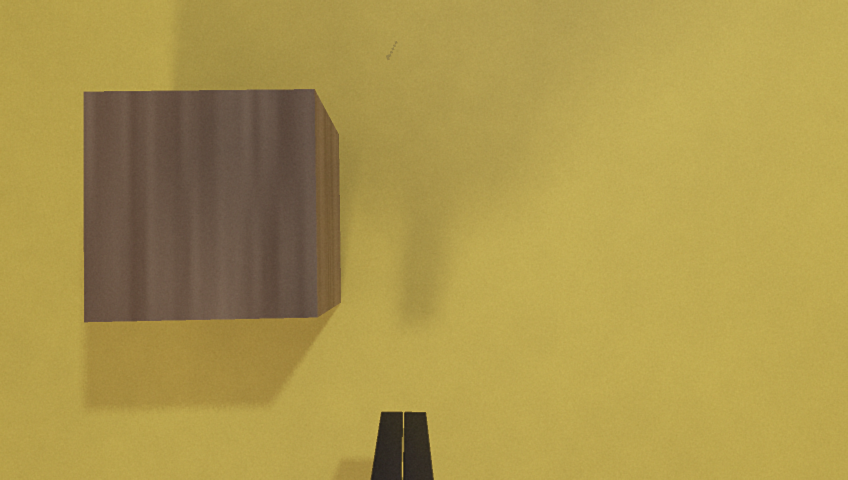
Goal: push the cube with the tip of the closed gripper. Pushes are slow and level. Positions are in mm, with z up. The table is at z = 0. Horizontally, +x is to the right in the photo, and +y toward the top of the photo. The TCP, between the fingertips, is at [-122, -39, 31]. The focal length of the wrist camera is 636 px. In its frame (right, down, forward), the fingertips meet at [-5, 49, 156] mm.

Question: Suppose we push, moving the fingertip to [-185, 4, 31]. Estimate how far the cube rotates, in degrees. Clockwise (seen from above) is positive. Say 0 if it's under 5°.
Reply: 23
